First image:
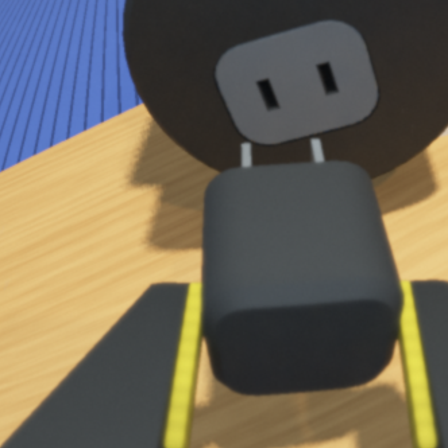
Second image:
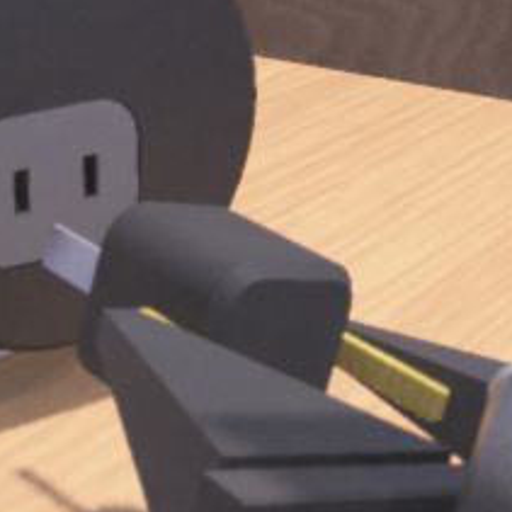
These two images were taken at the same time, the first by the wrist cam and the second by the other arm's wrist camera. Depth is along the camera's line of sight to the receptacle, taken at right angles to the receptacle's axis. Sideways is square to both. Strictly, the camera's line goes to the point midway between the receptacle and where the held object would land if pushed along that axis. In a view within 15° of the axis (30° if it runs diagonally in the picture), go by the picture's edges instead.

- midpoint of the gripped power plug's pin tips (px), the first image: (280, 153)
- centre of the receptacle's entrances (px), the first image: (297, 87)
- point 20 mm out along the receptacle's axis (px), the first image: (298, 144)
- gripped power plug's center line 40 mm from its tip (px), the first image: (302, 332)
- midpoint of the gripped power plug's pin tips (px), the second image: (82, 244)
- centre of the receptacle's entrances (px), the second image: (56, 184)
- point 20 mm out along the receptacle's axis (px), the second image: (123, 222)
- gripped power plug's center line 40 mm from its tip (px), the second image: (260, 349)
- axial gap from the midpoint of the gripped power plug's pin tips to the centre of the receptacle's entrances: 15.6 mm
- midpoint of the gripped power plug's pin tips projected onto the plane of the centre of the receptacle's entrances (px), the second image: (32, 213)
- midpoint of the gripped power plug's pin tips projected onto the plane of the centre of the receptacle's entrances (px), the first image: (282, 108)
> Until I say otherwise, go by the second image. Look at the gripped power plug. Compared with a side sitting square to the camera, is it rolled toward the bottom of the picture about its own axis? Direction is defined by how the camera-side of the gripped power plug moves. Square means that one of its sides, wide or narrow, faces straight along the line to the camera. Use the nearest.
yes
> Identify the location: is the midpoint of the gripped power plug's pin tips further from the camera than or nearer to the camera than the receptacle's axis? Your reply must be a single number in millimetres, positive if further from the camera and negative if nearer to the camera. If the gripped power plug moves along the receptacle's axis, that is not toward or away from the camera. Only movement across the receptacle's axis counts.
-1.2
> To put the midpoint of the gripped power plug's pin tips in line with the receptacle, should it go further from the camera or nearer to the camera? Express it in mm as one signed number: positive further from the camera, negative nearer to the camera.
1.2
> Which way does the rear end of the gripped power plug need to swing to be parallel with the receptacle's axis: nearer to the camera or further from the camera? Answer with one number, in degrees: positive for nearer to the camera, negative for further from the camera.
5
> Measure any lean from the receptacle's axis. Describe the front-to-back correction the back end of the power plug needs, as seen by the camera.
Leaning toward the camera
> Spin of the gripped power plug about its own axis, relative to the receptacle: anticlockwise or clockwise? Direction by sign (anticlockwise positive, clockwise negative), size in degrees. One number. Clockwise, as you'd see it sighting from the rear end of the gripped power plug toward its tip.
-17
